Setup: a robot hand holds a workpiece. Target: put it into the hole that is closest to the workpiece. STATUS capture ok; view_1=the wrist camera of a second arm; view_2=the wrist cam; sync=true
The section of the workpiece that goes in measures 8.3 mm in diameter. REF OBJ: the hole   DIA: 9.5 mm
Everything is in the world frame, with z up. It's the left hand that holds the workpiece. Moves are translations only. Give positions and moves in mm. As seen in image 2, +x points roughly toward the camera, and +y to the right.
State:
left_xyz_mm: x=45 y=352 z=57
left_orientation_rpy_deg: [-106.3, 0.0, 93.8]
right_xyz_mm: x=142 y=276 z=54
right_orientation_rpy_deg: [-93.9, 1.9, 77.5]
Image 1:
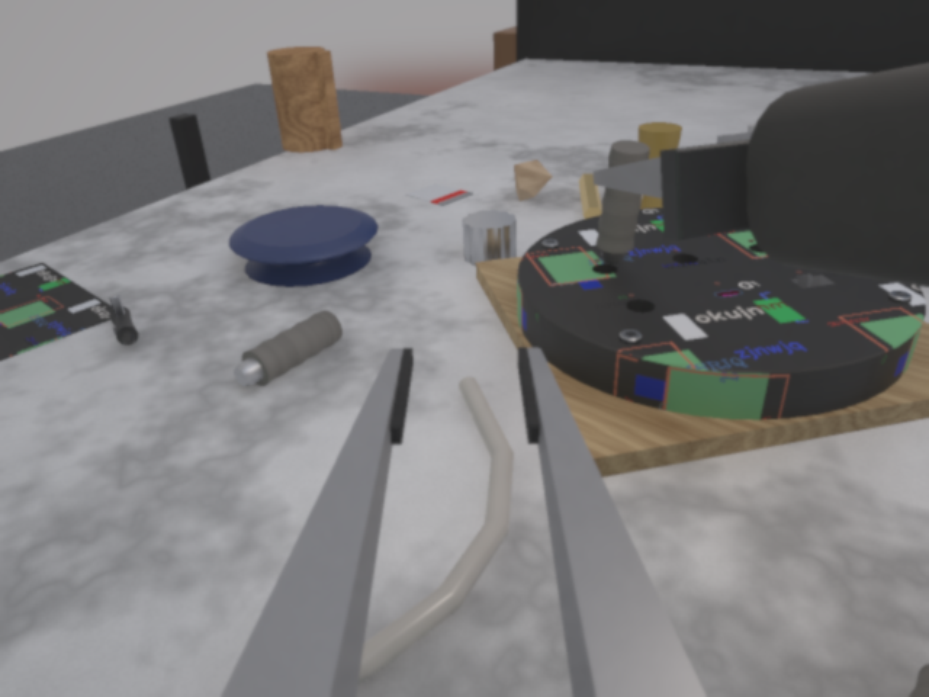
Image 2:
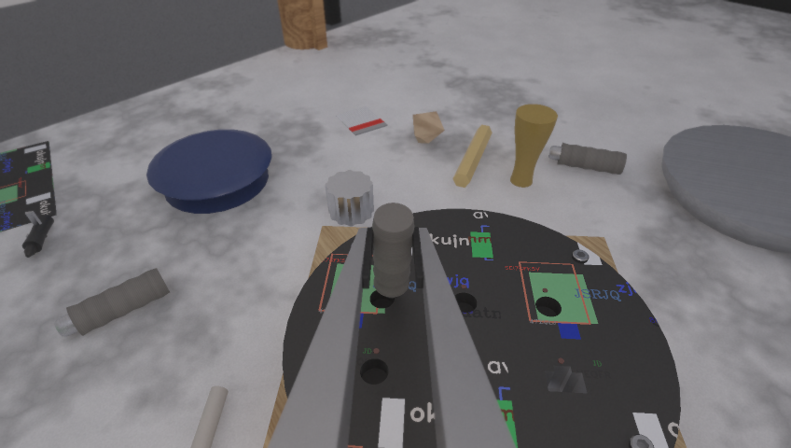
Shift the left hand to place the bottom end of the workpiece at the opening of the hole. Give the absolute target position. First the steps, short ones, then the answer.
Now at x=45 y=352 z=57
Move by x=2 y=-3 z=-2
x: 45 + 2 = 47
y: 352 - 3 = 349
z: 57 - 2 = 55
Final answer: x=47 y=349 z=55
